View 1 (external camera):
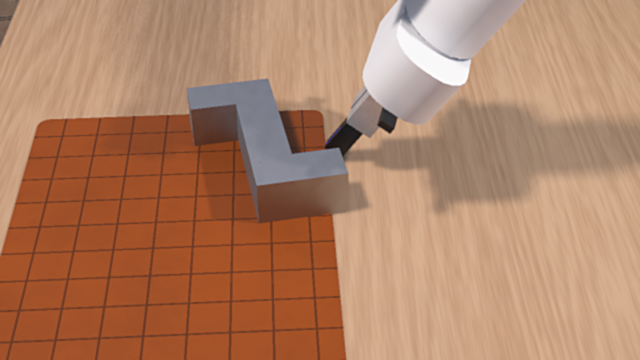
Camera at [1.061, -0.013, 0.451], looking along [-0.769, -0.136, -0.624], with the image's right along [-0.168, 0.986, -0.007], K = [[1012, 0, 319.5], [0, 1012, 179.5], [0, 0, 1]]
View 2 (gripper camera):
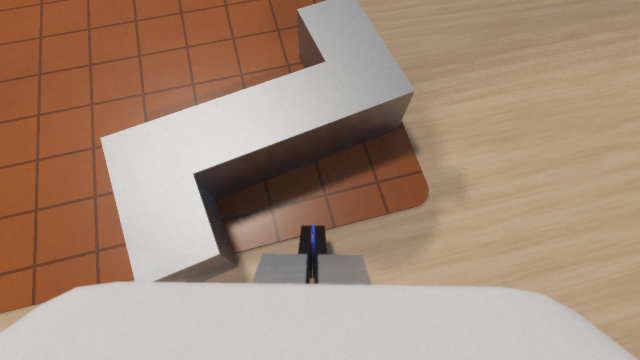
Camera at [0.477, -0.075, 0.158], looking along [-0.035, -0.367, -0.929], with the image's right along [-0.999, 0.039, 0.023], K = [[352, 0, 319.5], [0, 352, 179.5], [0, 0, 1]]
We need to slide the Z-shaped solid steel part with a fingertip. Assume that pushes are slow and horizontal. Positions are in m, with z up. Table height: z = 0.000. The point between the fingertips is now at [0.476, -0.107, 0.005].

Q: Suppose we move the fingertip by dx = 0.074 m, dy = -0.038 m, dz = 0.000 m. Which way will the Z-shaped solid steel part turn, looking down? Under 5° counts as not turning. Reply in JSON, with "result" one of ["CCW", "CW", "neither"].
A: {"result": "CW"}
